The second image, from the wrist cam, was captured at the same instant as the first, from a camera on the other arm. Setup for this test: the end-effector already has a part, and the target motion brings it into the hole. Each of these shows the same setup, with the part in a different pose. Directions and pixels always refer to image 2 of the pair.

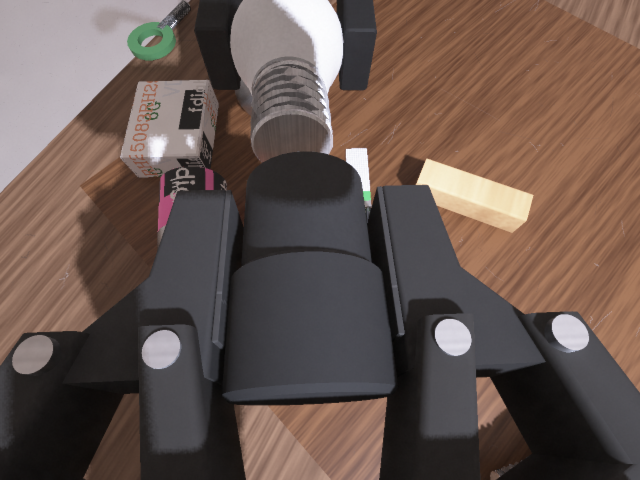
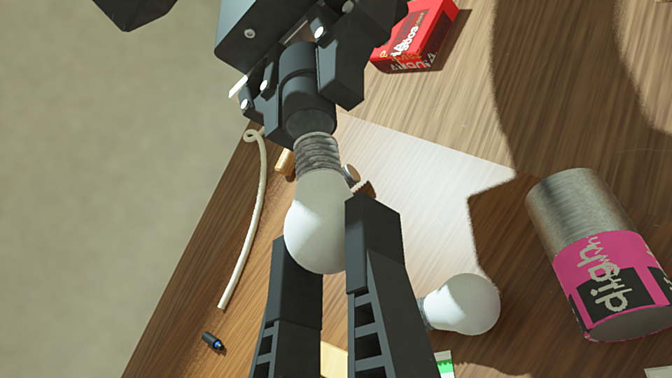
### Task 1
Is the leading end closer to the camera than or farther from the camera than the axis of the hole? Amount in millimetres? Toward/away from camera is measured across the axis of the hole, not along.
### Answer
1.5 mm closer
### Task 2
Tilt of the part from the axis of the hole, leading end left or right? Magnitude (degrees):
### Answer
4° left
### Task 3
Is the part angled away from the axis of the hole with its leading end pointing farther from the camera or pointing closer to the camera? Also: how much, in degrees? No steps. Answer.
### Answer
2° closer
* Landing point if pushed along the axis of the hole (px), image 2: (314, 123)

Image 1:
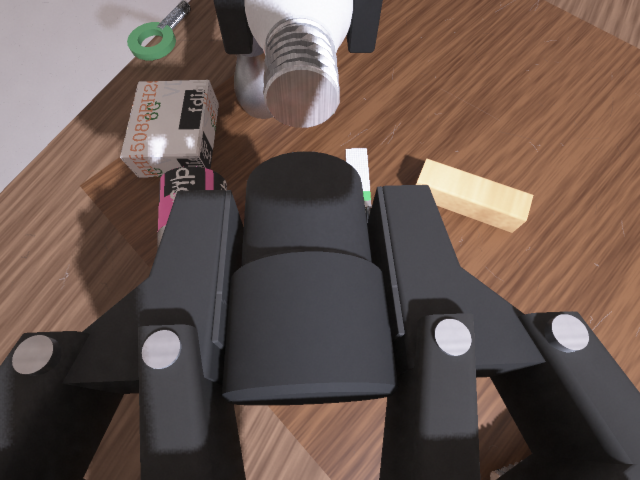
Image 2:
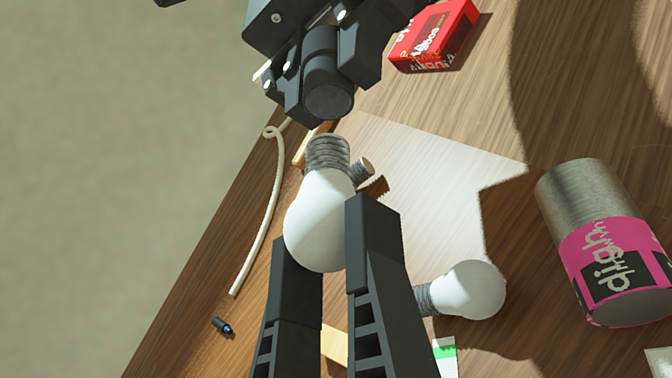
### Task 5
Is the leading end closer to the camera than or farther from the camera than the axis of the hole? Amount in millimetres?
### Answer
0.0 mm
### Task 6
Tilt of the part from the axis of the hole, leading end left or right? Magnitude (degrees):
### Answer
0°
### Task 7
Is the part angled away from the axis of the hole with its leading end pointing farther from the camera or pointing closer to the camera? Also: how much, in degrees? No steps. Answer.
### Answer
0°
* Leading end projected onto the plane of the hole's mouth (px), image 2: (328, 103)

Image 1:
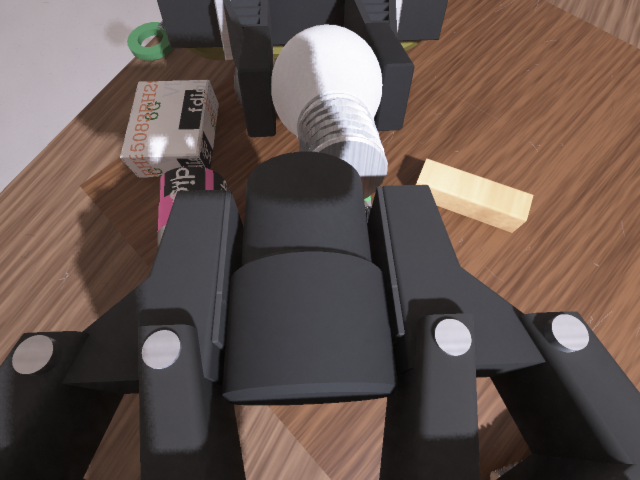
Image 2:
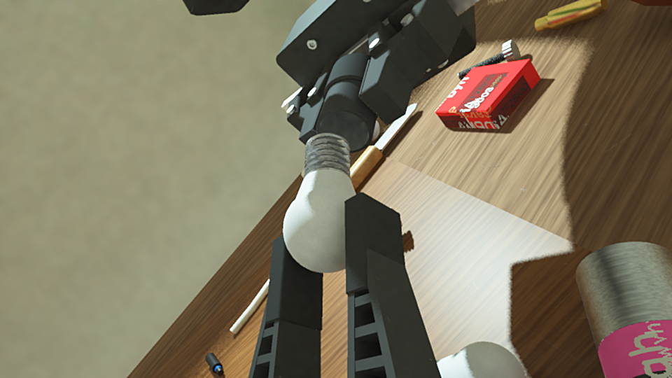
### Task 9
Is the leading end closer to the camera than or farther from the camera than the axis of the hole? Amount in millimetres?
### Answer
6.7 mm farther
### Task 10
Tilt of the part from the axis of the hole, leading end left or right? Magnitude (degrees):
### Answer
13° left
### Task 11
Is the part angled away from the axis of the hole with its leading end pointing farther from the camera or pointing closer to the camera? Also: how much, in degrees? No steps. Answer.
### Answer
5° closer
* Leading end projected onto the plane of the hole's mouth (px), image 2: (329, 141)

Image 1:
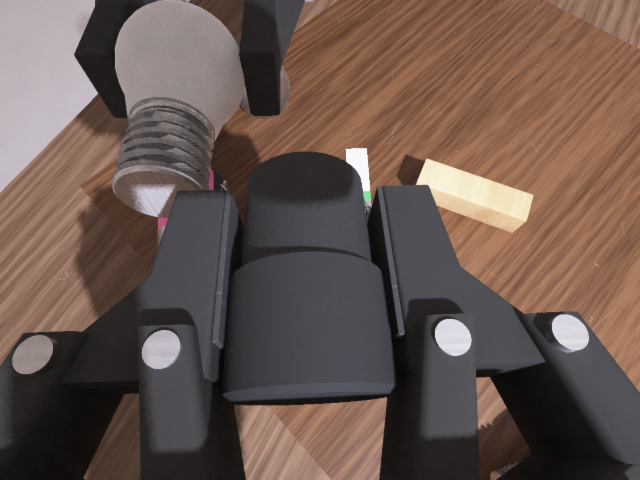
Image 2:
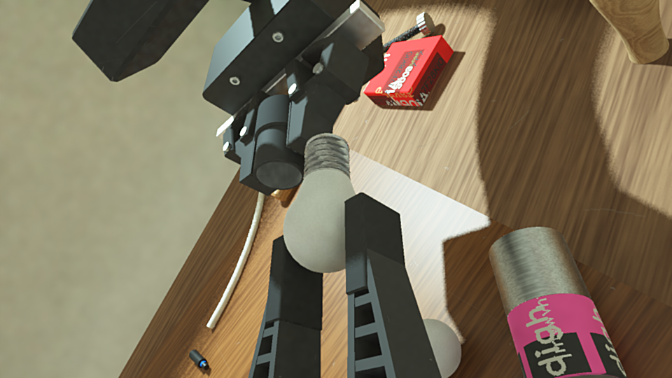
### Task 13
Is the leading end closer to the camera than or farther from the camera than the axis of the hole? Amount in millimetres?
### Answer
20.2 mm closer
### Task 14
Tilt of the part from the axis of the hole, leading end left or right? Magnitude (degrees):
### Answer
0°
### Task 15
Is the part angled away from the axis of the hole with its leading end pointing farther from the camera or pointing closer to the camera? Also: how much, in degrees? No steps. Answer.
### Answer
0°
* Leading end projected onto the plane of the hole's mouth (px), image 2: (327, 146)

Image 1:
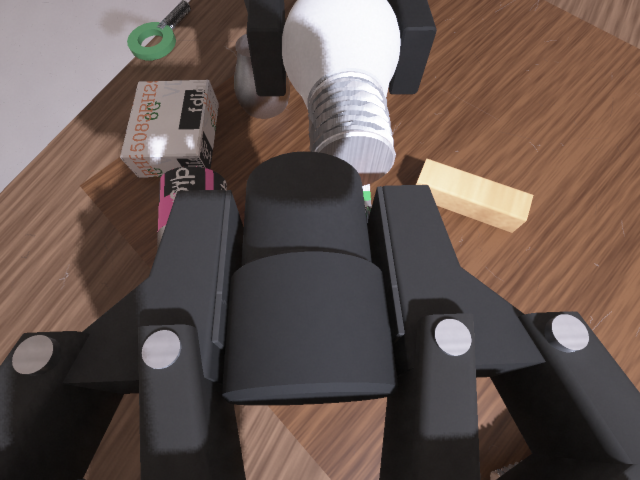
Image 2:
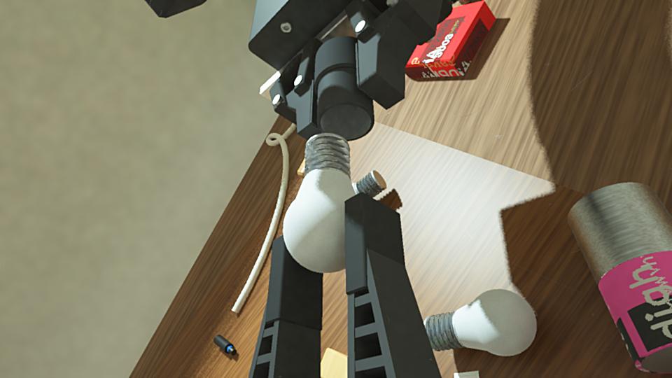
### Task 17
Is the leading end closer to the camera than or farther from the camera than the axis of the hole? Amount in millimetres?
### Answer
6.9 mm farther
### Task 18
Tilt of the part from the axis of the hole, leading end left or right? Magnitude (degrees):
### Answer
0°
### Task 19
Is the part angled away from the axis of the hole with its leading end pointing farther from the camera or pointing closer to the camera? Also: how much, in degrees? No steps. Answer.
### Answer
0°
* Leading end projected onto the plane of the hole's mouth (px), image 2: (327, 135)

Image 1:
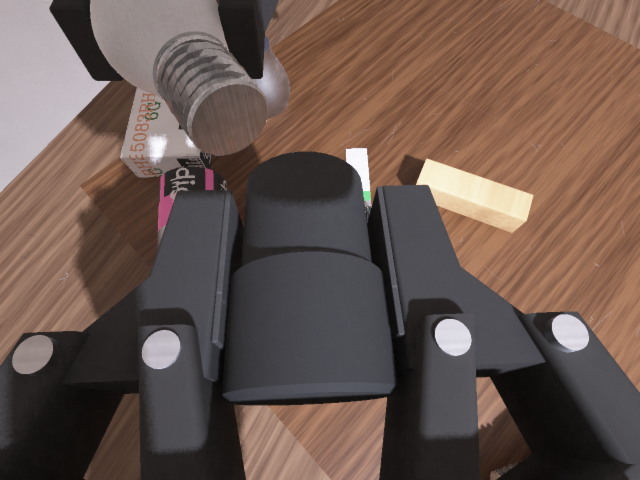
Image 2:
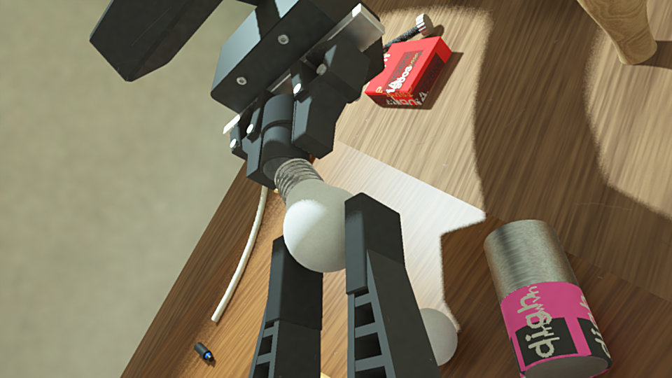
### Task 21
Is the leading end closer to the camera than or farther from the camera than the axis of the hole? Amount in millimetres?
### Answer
13.6 mm closer
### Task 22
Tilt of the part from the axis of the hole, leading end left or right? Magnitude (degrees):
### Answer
19° left
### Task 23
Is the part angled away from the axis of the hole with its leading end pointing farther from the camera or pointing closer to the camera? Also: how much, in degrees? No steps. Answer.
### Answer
25° farther
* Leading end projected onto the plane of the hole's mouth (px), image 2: (296, 151)
